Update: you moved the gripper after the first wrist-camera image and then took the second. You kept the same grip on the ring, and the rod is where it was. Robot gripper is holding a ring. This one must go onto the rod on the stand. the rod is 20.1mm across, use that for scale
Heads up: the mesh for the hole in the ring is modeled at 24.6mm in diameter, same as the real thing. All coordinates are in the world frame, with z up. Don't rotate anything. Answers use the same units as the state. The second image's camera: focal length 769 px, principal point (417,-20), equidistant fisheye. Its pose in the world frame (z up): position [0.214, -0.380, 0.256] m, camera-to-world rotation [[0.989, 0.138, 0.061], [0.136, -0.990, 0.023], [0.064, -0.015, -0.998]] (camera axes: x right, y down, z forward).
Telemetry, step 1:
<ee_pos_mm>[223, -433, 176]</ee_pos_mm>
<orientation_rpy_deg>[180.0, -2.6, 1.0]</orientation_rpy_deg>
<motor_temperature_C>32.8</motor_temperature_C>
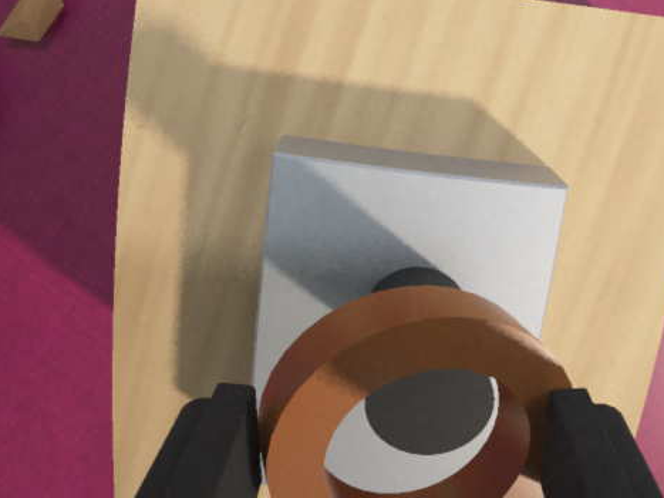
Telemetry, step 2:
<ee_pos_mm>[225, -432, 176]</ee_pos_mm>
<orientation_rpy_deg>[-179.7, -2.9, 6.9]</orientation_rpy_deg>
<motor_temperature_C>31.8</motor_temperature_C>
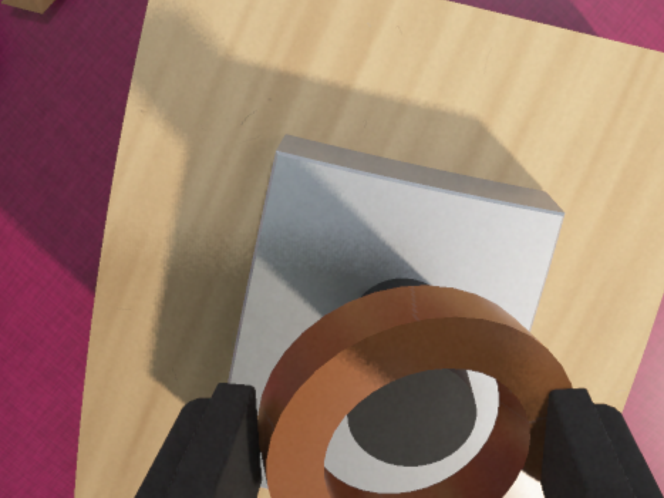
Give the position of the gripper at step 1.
[223, -433, 176]
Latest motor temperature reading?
31.8 C
